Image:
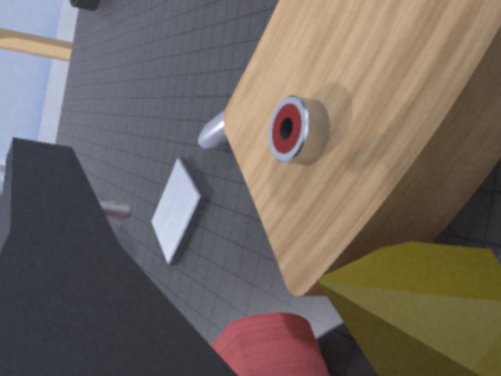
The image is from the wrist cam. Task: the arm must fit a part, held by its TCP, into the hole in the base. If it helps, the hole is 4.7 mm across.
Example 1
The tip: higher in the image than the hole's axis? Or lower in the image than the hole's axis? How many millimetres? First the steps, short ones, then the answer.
Tip at (128, 213), hole at (286, 128)
Gap along the axis ≈ 24.3 mm
Pushed straight in, it lands at (223, 223)
Its miss has a component of 102.6 px down in the image
Scale that way ≈ 4.57 px/mm
Offset = 102.6 / 4.57 = 22.5 mm
Answer: 22.5 mm lower
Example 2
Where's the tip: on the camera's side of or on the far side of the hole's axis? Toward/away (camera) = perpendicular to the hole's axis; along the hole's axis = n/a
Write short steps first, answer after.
Tip at (128, 213), hole at (286, 128)
Gap along the axis ≈ 24.3 mm
Pushed straight in, it lands at (223, 223)
Its miss has a component of 47.9 px away from the camera
Scale that way ≈ 2.4 px/mm
Offset = 47.9 / 2.4 = 20.0 mm
Answer: Far side
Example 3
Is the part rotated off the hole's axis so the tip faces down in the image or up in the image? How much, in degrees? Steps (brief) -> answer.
Tip at (128, 213)
20 mm back along its center line: (40, 196)
If it were straight, that would be at (40, 201)
The difference has a component of 4.7 px up in the image
At about 4.66 px/mm, that's 4.7 / 4.66 = 1.0 mm
Its tail end leans asin(1.0 / 20) = 3° that way, so its tip points down in the image
Answer: 3° down
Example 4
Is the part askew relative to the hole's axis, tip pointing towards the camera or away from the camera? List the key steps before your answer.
Tip at (128, 213)
20 mm back along its center line: (40, 196)
If it were straight, that would be at (40, 201)
The difference has a component of 1.1 px away from the camera
At about 1.03 px/mm, that's 1.1 / 1.03 = 1.1 mm
Its tail end leans asin(1.1 / 20) = 3° that way, so its tip points towards the camera
Answer: Towards
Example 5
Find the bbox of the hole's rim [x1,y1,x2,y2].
[279, 117, 293, 139]
